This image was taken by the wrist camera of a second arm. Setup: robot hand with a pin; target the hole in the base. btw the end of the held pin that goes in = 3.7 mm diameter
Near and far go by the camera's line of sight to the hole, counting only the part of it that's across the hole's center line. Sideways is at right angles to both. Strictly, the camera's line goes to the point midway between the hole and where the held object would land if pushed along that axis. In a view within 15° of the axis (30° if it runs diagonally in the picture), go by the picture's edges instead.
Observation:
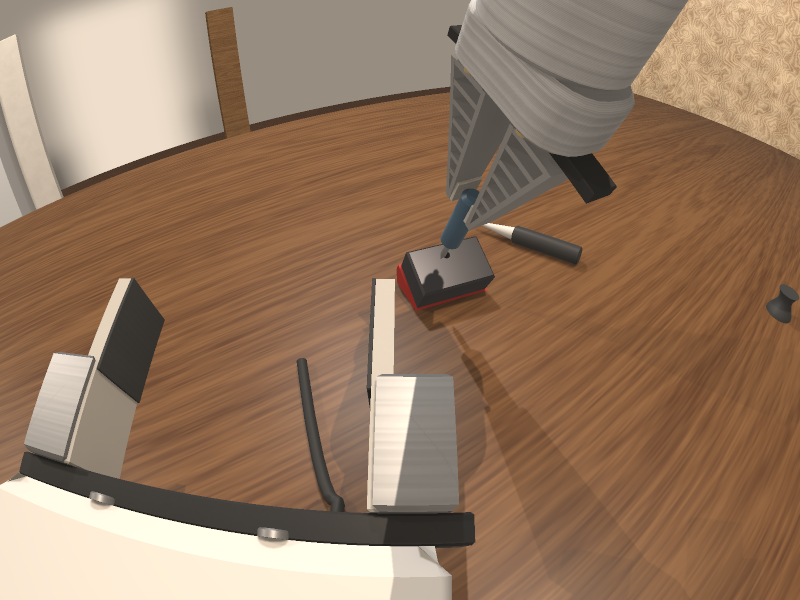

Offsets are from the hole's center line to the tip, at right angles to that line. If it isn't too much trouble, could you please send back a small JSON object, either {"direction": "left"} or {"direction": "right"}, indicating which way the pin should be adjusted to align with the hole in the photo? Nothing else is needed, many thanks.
{"direction": "right"}
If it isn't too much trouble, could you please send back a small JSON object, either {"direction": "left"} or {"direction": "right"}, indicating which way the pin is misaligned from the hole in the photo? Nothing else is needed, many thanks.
{"direction": "left"}
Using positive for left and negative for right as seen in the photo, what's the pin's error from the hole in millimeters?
+1.9 mm
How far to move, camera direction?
10.0 mm away from the camera.
